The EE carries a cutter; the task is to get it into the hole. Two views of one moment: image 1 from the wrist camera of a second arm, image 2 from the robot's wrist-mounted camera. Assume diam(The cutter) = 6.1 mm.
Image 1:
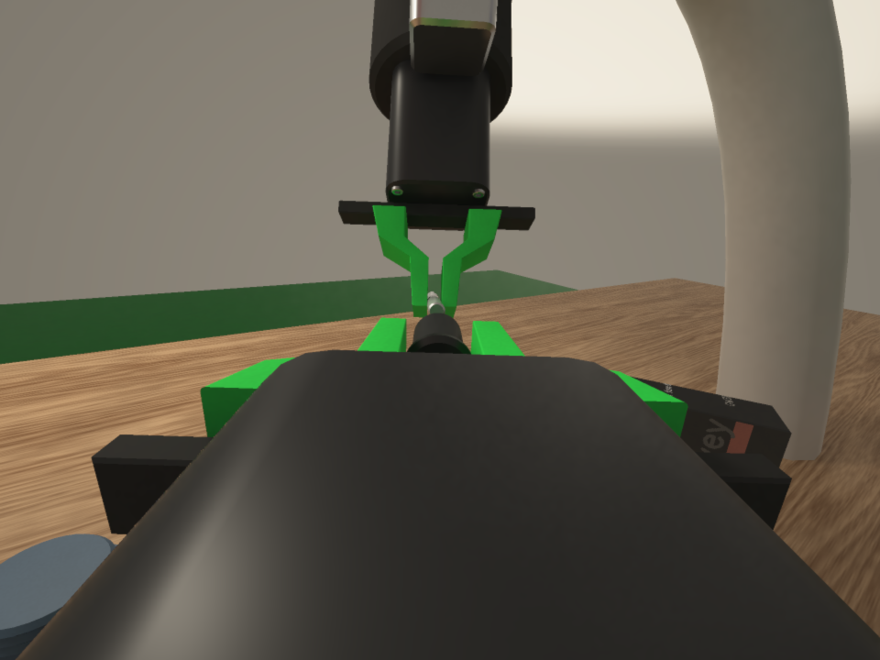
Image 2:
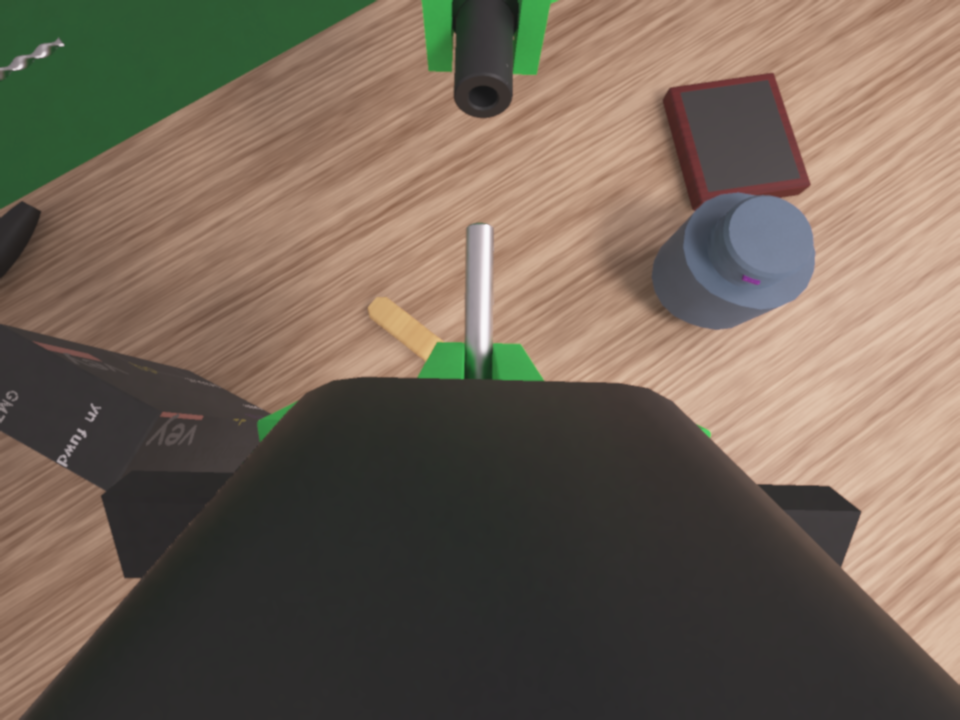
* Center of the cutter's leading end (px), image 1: [436, 311]
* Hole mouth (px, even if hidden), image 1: [437, 335]
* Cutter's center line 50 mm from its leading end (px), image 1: [433, 300]
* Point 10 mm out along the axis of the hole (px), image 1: [437, 324]
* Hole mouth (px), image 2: [483, 98]
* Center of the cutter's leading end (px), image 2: [479, 226]
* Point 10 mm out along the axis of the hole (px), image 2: [482, 137]
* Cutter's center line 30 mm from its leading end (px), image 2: [478, 367]
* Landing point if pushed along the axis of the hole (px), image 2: [482, 104]
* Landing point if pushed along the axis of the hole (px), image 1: [437, 341]

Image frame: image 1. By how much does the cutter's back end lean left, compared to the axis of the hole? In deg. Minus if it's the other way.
2

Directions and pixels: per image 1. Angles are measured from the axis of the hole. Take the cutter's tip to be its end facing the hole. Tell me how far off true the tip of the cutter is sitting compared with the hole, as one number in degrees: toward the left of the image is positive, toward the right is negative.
-2°

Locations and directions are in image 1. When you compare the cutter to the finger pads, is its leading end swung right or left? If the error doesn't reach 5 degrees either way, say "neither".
neither

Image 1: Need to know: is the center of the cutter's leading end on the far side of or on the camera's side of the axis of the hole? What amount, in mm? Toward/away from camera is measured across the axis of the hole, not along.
Far side, 1.8 mm

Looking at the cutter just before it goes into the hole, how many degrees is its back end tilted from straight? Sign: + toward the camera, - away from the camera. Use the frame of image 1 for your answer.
-11°

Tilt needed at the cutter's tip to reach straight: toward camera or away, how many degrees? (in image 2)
Away, 11°

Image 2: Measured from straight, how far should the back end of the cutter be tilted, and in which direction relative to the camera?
11°, toward the camera
